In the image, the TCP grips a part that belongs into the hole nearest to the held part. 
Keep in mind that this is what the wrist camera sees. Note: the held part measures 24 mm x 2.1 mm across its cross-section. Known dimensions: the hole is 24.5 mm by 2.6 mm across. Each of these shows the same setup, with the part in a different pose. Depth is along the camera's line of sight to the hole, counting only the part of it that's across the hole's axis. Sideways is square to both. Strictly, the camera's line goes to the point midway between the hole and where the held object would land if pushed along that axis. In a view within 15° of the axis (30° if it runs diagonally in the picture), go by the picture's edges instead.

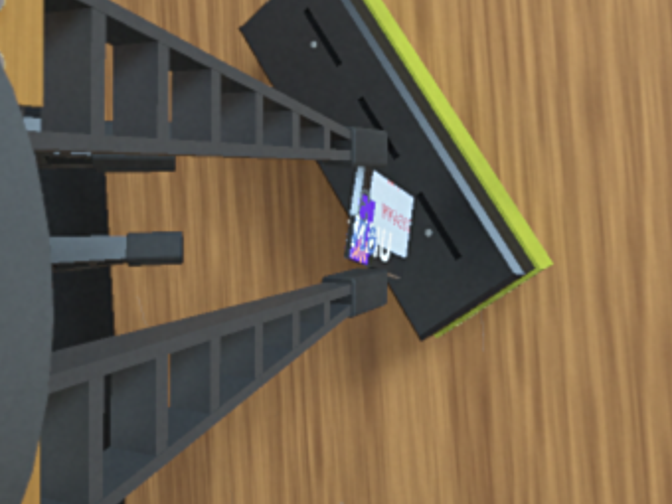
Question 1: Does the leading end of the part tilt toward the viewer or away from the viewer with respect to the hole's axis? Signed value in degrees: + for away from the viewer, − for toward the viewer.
+6.2
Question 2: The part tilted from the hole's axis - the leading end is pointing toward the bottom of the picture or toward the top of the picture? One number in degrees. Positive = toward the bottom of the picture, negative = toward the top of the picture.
+17.0
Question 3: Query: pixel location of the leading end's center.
(404, 237)
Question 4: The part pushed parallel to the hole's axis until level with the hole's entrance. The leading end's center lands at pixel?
(431, 232)

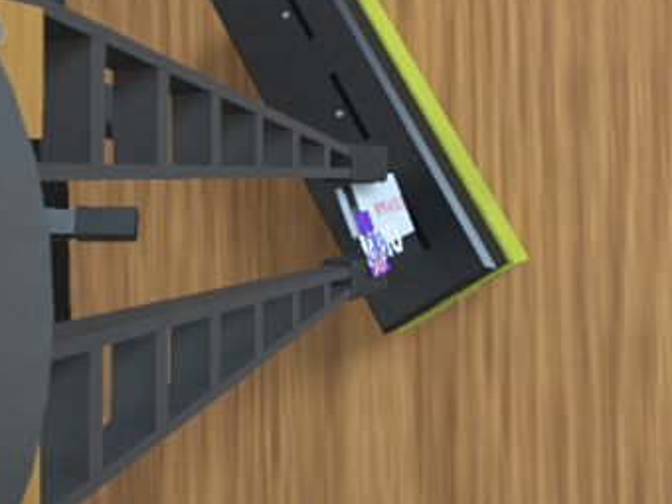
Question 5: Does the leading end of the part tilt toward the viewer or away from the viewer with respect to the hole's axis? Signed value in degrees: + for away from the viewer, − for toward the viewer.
+2.8
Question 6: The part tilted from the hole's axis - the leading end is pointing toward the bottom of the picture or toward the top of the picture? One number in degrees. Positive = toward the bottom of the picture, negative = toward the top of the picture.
-6.4
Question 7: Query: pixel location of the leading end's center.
(404, 212)
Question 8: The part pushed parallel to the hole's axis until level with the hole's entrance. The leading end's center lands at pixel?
(407, 212)

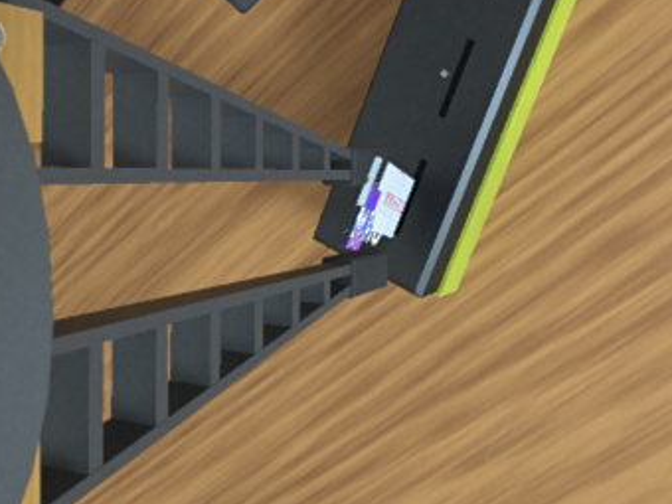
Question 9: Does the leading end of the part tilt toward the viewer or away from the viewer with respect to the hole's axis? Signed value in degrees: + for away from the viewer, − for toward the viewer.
+12.1
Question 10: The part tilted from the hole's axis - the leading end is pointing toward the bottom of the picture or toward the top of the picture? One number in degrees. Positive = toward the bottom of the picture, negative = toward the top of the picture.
+9.5
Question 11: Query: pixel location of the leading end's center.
(395, 217)
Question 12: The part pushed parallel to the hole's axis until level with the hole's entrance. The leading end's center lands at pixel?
(405, 216)

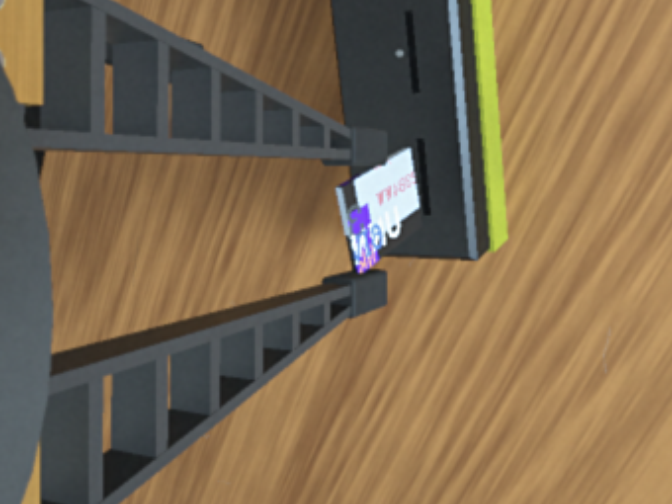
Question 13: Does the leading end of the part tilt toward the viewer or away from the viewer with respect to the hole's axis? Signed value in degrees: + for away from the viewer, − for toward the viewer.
-10.3
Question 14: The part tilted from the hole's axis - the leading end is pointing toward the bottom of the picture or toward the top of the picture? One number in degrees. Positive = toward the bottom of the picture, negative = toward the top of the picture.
-3.1
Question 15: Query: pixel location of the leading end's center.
(413, 187)
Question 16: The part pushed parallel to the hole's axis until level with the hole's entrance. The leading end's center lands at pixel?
(431, 177)

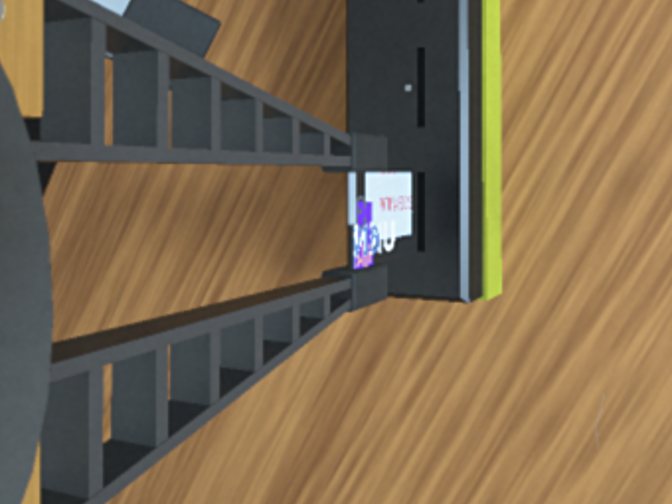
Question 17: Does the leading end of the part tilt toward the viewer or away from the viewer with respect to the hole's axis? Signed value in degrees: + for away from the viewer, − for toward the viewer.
0.0
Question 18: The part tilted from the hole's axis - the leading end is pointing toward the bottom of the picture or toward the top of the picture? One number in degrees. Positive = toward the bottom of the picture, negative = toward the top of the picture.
0.0
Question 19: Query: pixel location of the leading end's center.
(407, 213)
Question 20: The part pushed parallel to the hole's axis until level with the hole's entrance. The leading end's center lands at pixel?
(421, 212)

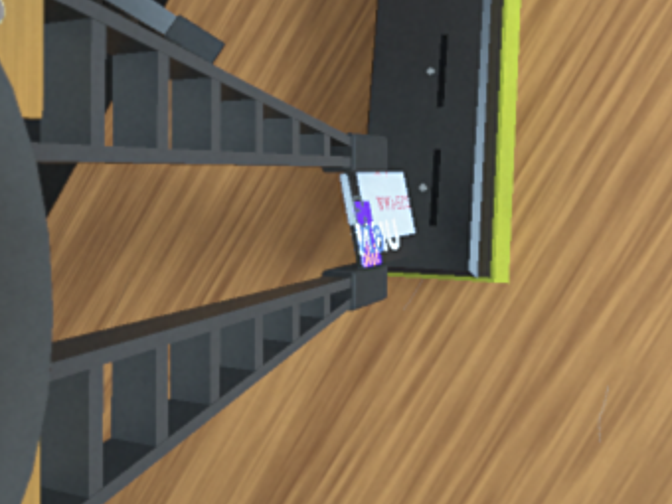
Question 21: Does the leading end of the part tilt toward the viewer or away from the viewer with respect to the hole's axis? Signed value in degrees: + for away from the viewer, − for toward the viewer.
+2.6
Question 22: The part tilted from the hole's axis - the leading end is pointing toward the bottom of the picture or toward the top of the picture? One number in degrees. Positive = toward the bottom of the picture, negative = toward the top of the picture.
-8.7
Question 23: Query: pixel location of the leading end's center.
(407, 213)
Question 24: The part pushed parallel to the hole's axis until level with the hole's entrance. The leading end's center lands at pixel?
(428, 218)

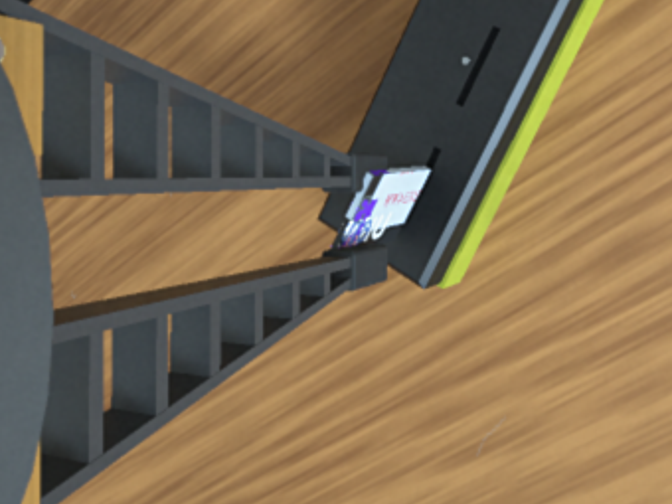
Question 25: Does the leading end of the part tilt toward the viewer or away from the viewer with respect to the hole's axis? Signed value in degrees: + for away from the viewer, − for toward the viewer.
-2.3
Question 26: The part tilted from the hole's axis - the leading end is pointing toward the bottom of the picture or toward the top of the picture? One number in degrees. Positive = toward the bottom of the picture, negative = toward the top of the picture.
-2.7
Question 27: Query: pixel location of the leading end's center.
(409, 203)
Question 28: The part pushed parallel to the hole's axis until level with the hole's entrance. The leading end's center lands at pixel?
(412, 203)

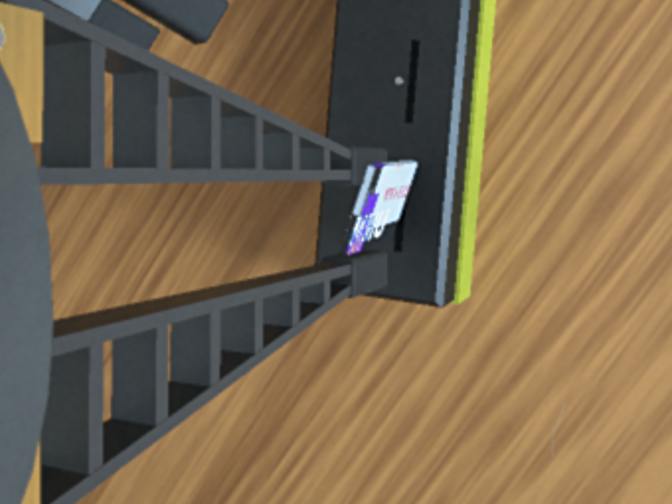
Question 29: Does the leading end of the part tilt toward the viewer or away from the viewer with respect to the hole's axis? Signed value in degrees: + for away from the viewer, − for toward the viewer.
-0.5
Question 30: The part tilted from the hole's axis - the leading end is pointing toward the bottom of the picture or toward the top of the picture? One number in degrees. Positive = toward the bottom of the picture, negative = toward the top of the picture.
-2.2
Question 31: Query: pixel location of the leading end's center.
(401, 199)
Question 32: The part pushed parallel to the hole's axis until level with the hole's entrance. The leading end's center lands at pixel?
(402, 199)
